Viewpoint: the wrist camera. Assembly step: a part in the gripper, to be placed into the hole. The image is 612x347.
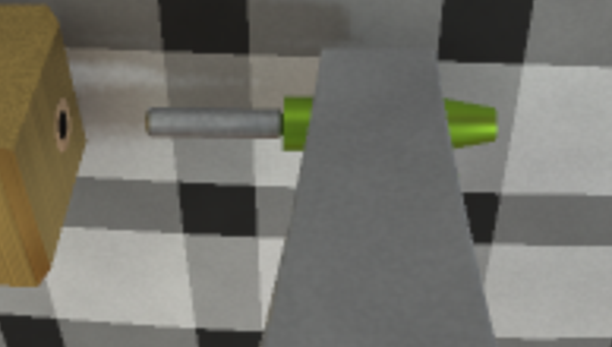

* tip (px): (146, 121)
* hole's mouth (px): (62, 125)
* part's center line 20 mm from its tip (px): (298, 123)
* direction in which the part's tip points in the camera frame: [-1.00, -0.01, -0.08]
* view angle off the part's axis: 83°
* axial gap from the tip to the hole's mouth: 12.7 mm
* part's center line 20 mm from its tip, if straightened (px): (298, 123)
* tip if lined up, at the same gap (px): (152, 126)
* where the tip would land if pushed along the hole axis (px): (54, 120)
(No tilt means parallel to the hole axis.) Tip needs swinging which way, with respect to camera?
Away from the camera.
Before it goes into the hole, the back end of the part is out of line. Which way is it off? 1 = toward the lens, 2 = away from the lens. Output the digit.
2
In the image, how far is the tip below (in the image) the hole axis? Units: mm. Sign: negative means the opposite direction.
-0.6
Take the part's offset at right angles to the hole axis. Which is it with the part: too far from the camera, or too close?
Too close to the camera, 3.7 mm.
